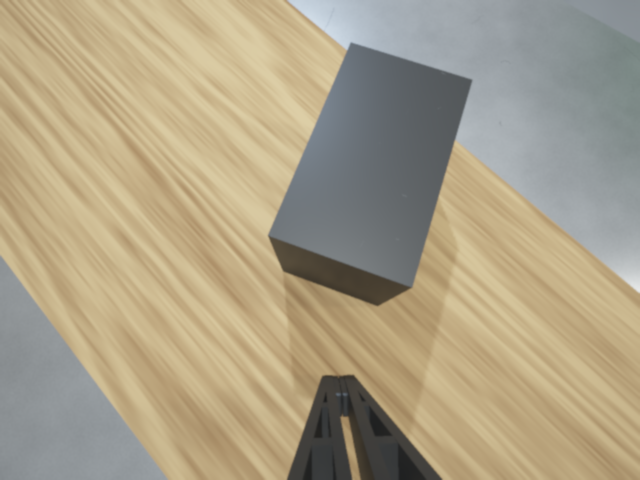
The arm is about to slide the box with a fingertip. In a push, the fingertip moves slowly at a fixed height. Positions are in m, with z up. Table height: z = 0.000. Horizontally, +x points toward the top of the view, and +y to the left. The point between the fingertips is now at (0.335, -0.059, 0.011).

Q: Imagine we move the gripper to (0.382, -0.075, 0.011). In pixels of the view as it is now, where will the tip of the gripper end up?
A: (374, 268)

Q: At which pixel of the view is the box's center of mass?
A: (365, 187)

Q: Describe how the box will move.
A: It slides, and turns counterclockwise by about 10° (seen from above).

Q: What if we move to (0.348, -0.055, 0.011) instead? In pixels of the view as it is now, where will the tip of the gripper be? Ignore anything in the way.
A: (327, 350)

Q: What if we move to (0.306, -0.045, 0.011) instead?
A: (301, 467)

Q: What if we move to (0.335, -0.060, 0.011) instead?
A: (340, 385)
